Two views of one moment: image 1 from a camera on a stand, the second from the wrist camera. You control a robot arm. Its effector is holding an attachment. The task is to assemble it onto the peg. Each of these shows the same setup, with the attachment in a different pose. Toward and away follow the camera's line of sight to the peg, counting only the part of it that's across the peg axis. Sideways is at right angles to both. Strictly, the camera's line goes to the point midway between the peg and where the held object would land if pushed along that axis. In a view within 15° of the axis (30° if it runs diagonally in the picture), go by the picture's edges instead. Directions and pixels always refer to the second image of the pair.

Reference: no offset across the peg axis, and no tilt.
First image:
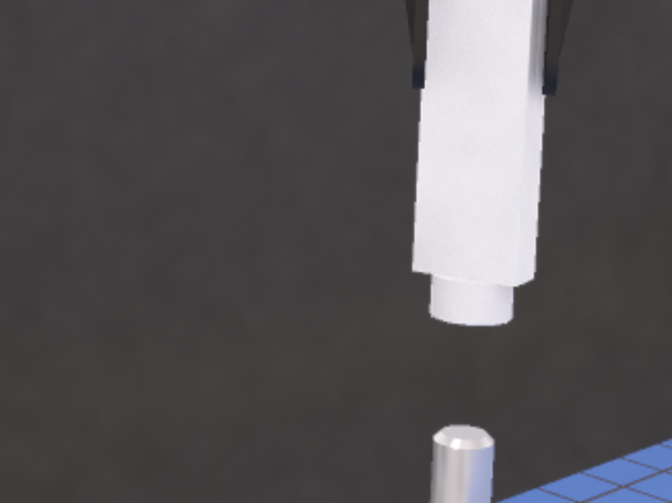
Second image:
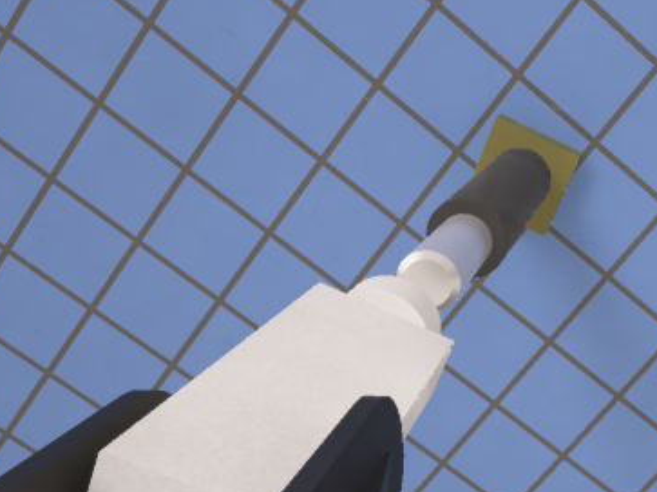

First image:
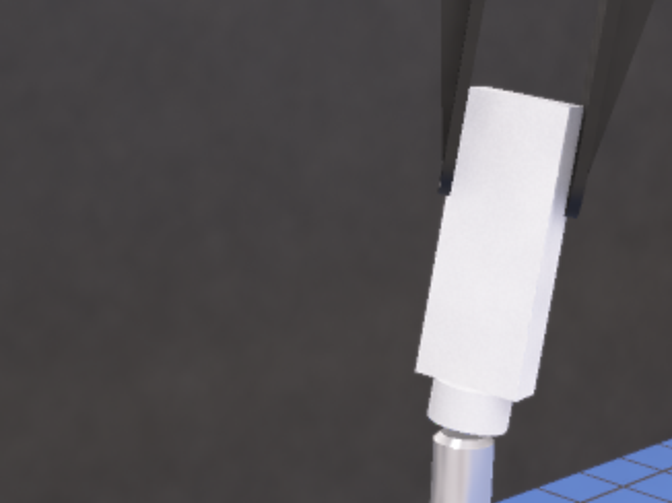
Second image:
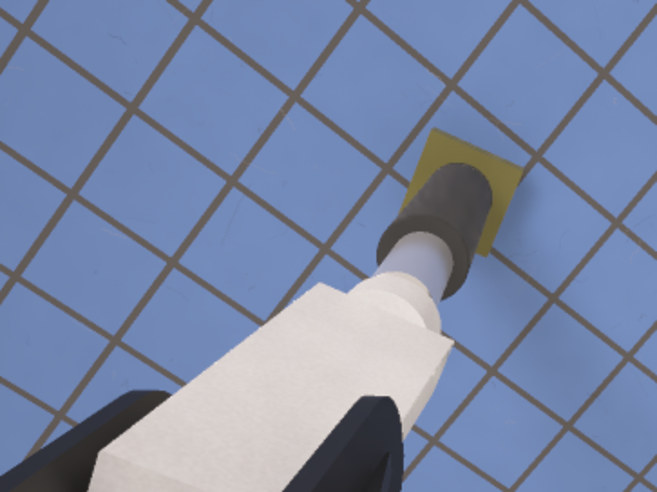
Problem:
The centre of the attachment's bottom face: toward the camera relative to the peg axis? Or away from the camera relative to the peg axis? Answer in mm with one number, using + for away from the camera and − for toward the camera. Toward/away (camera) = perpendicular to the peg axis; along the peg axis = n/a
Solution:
2

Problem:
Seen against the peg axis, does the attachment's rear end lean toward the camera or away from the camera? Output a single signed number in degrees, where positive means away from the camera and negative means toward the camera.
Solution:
5

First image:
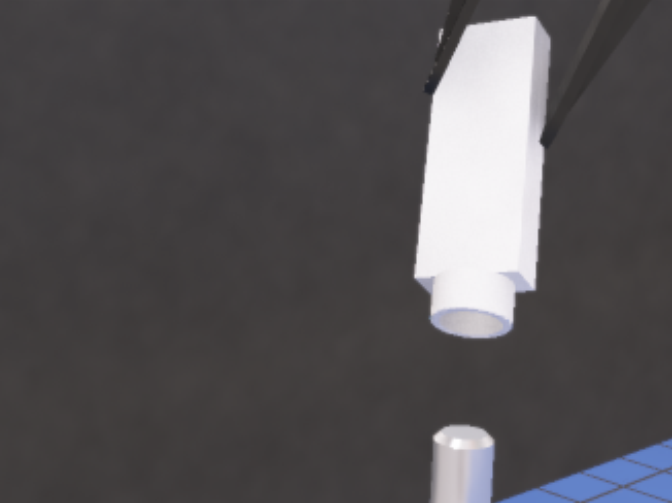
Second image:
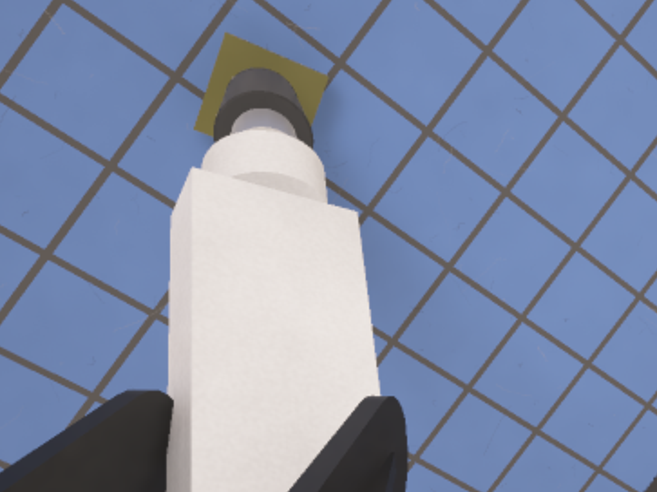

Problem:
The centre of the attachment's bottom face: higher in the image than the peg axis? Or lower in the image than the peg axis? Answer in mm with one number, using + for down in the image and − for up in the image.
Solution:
-3

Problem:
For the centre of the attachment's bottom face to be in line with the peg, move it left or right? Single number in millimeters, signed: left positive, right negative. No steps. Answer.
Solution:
0

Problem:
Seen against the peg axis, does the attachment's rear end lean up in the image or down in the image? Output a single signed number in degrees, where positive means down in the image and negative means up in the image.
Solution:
35

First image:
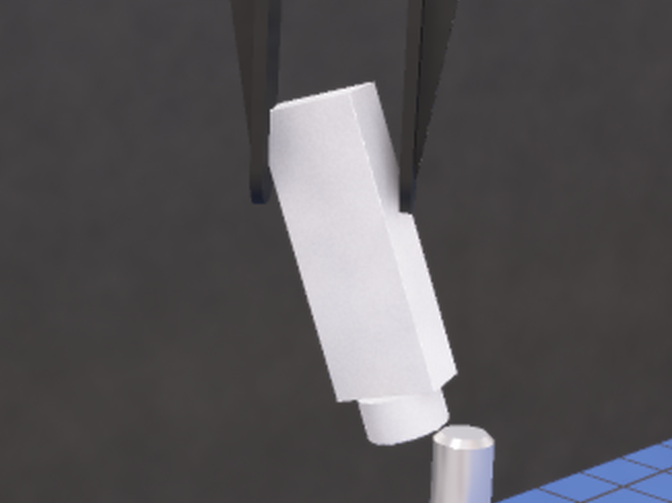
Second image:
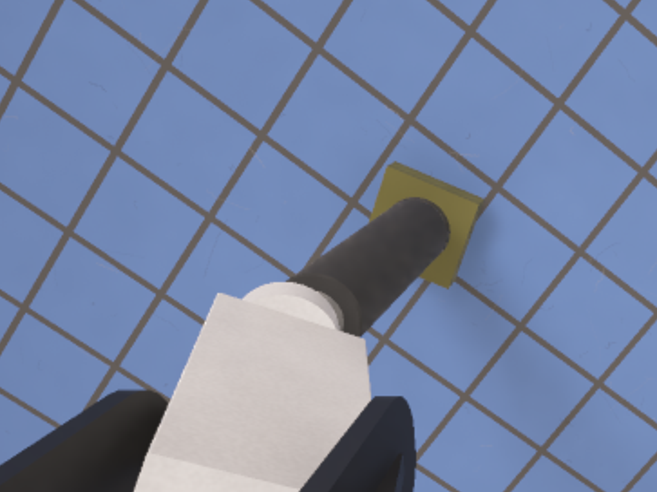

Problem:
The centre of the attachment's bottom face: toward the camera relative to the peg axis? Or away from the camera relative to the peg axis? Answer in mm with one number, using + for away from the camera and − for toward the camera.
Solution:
-18

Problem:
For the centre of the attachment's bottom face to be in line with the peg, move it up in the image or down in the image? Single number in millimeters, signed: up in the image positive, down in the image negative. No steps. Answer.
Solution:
-2

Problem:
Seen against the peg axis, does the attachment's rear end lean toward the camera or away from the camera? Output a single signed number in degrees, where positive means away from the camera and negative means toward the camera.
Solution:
-15

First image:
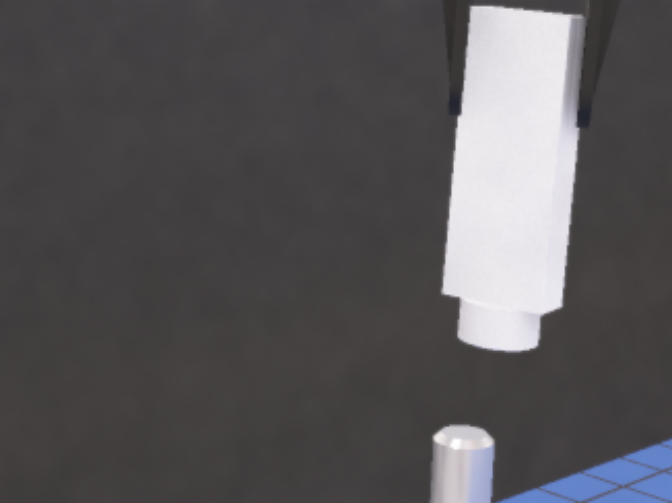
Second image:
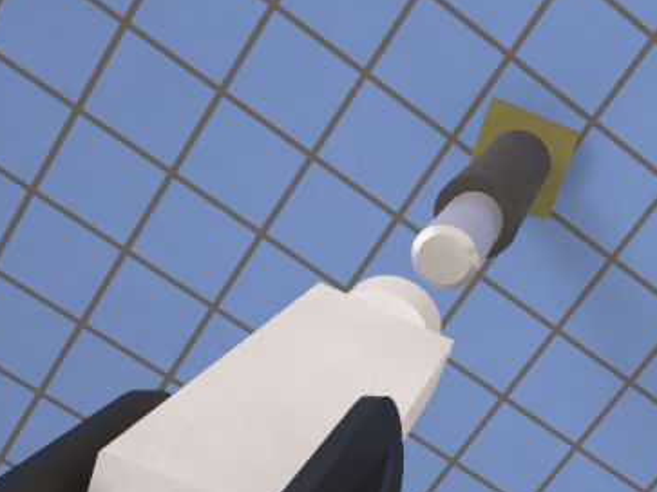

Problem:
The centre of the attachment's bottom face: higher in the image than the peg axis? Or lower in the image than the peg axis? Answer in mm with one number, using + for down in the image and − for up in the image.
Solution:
7

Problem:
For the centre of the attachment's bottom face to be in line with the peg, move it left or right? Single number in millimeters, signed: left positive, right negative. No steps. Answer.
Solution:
-7

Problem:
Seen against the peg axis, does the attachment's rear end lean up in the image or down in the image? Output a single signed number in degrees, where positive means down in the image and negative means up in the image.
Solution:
0
